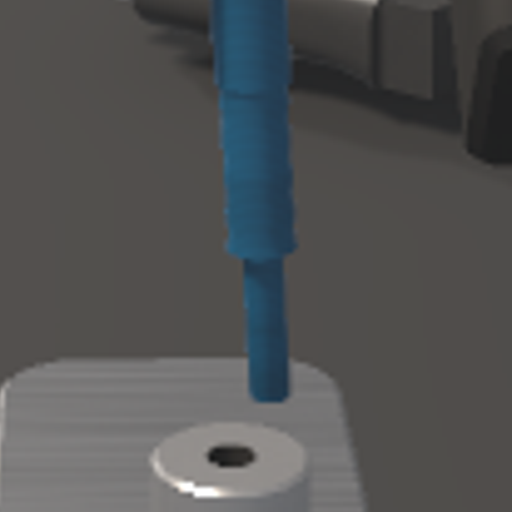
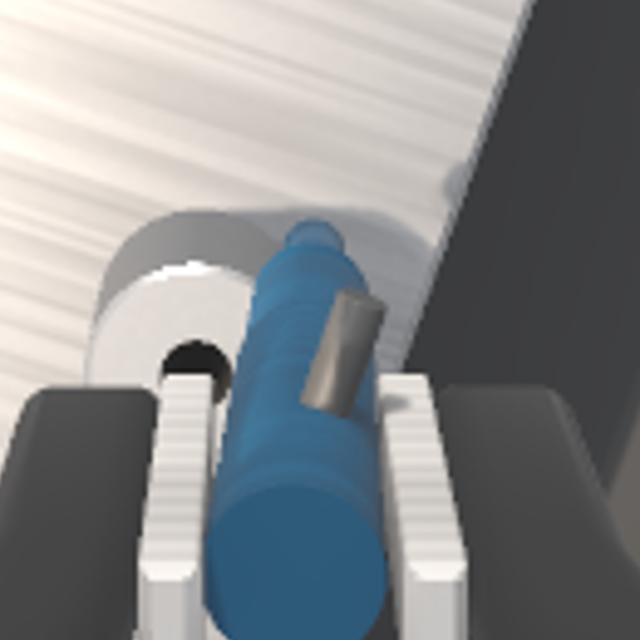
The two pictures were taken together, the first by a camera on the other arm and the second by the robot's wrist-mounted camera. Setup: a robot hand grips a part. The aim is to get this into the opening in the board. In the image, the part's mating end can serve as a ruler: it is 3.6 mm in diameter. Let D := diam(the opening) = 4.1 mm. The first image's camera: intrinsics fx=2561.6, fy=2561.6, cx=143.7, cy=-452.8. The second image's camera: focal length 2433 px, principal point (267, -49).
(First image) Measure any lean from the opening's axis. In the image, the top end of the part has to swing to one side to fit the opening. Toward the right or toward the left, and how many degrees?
Toward the right, 3°
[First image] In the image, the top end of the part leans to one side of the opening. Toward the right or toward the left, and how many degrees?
Toward the left, 3°
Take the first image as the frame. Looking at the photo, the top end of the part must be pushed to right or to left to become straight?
right
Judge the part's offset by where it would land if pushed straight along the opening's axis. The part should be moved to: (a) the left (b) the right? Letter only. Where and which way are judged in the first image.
a
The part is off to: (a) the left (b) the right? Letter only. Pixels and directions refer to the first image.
b
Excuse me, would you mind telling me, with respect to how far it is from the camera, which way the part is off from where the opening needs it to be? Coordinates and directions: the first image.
Too far from the camera
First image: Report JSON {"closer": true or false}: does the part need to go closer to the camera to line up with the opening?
{"closer": true}
